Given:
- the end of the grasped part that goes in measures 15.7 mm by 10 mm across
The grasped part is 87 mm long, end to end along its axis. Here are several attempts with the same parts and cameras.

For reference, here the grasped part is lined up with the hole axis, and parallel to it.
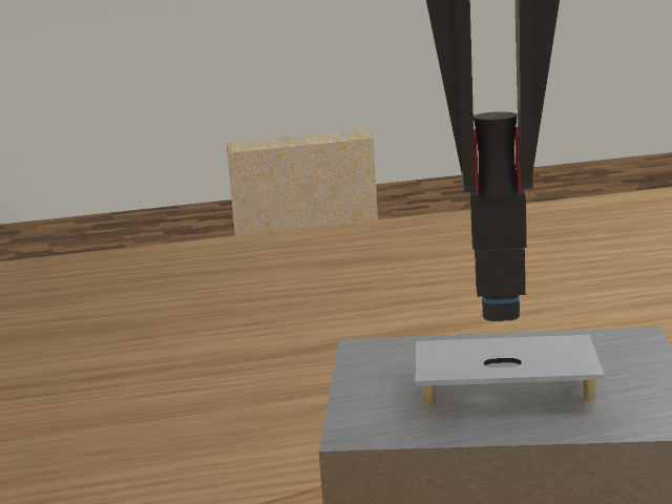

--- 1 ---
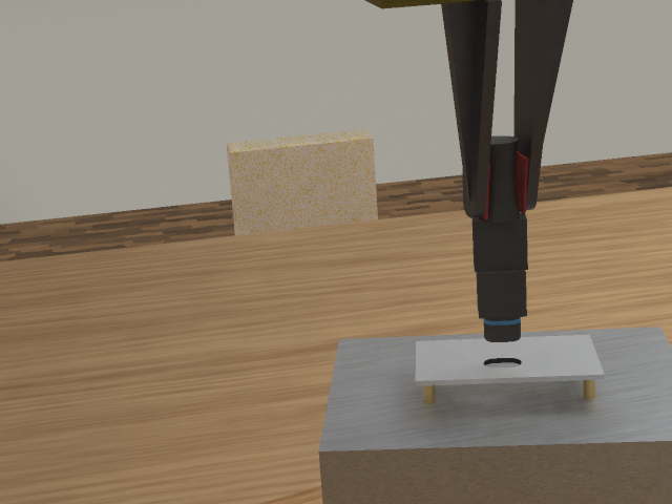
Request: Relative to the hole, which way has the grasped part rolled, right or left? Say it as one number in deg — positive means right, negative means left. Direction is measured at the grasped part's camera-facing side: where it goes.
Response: +0.1

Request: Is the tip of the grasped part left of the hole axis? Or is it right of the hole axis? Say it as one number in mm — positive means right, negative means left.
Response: 0

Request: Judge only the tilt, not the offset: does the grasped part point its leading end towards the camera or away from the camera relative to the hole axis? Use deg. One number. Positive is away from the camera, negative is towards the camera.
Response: 0.0

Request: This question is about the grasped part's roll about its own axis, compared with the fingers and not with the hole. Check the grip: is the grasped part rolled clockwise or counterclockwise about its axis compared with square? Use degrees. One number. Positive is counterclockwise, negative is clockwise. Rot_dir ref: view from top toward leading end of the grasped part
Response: -22.7
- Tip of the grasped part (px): (502, 338)
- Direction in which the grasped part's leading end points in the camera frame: [0.07, 0.96, 0.29]
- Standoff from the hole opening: 10 mm

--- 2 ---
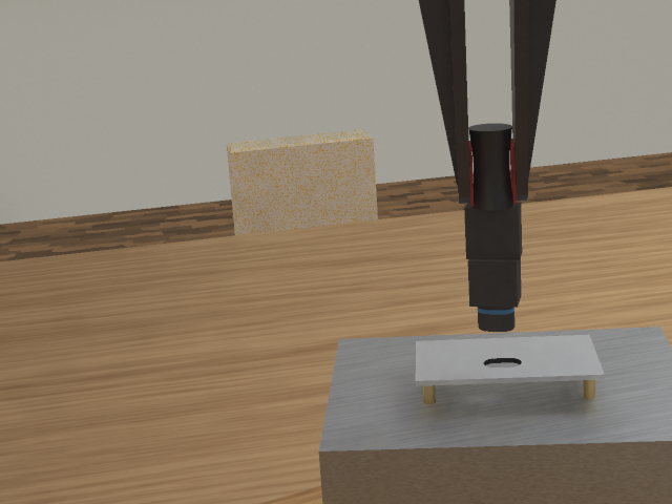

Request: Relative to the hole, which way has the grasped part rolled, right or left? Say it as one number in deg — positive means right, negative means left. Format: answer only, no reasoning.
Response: -10.7

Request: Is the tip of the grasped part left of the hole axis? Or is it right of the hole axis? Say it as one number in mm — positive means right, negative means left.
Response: -2

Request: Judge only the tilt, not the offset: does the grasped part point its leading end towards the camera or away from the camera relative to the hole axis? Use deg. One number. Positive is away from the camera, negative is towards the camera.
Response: 0.0

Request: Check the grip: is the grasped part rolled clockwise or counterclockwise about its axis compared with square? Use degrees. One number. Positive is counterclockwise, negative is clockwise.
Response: -10.7
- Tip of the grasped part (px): (496, 327)
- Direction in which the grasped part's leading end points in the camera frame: [0.07, 0.96, 0.29]
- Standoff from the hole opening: 16 mm

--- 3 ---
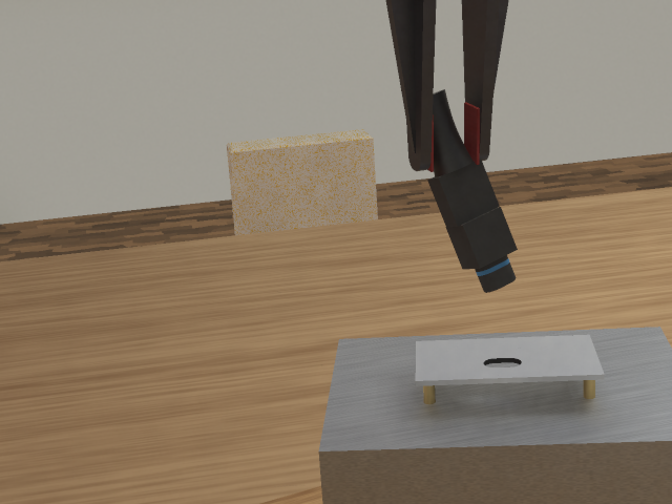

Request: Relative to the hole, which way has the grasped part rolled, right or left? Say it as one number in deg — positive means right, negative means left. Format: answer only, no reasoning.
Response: +30.3

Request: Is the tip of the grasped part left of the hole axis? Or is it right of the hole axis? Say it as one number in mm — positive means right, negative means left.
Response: 0

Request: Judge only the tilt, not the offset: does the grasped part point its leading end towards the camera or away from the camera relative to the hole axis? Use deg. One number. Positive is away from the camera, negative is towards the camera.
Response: -6.6

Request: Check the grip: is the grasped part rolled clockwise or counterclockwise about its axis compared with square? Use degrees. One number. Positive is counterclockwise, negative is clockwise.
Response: +2.6
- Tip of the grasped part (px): (500, 285)
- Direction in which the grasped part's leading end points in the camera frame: [0.38, 0.92, 0.12]
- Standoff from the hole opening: 32 mm

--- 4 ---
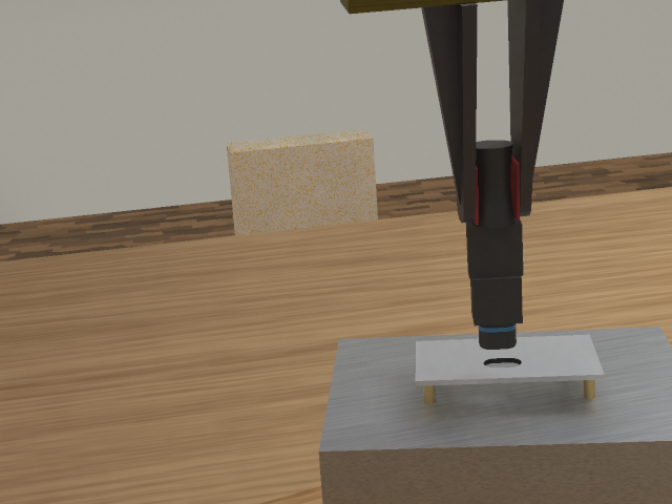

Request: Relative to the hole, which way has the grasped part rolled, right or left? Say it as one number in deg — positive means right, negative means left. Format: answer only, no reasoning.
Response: +1.7

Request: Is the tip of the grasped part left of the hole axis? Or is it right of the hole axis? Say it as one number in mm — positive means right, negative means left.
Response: -2

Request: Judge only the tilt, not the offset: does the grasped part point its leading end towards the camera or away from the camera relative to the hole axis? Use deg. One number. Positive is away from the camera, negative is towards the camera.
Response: 0.0

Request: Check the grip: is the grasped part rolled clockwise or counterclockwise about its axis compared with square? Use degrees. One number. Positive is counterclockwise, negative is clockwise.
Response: -9.9
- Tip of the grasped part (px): (497, 345)
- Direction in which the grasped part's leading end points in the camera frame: [0.07, 0.96, 0.29]
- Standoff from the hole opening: 10 mm

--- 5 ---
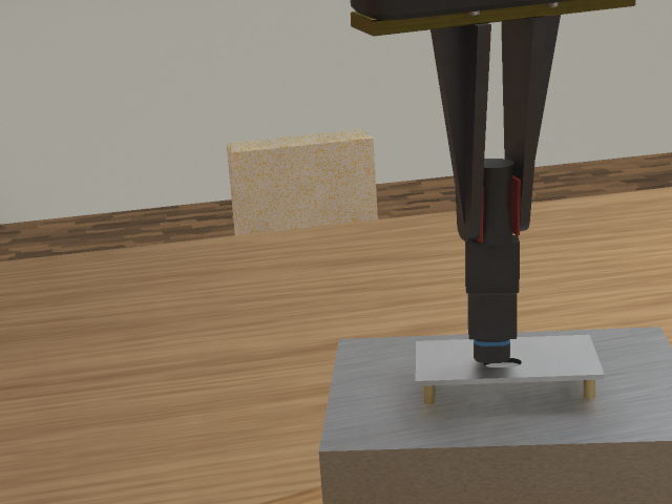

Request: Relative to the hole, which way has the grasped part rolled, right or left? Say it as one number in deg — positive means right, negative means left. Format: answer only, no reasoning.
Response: +0.2

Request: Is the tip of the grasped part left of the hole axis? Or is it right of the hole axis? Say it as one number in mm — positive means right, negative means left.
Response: -5

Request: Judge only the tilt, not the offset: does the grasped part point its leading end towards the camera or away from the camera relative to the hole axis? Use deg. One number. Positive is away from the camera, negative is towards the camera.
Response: +1.0

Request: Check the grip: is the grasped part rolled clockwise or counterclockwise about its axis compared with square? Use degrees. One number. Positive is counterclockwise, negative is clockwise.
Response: -25.4
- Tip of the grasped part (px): (491, 358)
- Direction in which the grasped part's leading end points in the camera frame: [0.04, 0.95, 0.31]
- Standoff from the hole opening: 1 mm

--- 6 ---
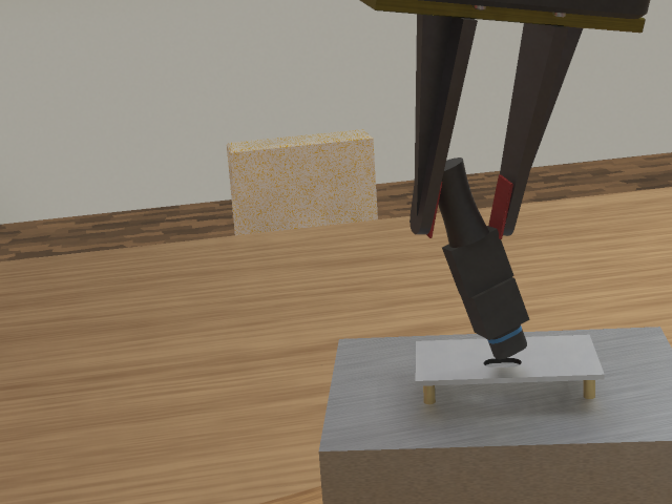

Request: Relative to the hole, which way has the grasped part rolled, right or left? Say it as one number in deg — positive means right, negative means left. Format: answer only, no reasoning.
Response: +22.8

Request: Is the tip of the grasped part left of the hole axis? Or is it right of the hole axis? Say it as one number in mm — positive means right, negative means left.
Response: +4

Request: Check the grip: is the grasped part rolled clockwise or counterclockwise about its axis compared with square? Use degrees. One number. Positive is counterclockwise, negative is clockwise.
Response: -2.3
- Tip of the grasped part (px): (511, 351)
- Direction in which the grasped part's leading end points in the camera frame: [0.36, 0.89, 0.27]
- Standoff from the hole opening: 5 mm

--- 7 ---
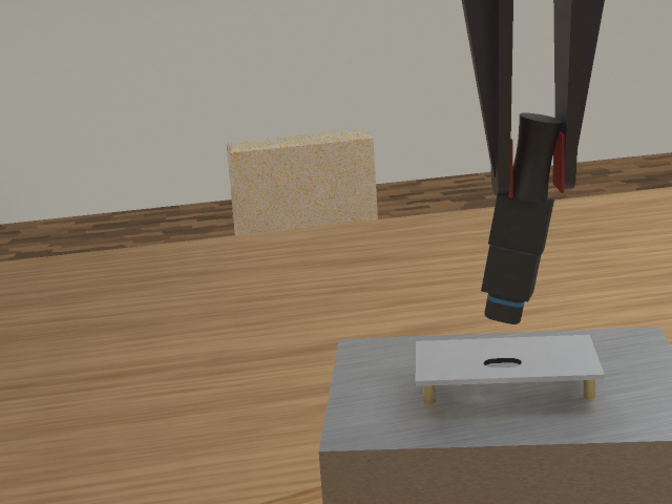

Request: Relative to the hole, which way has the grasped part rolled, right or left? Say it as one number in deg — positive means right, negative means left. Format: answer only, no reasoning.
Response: -13.8

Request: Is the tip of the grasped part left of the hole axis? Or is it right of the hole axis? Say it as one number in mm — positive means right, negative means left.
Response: 0

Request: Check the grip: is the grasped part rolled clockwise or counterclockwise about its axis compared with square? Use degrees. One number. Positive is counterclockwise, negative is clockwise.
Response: -24.7
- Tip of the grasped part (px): (502, 318)
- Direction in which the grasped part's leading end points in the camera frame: [-0.14, 0.94, 0.30]
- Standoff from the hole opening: 21 mm
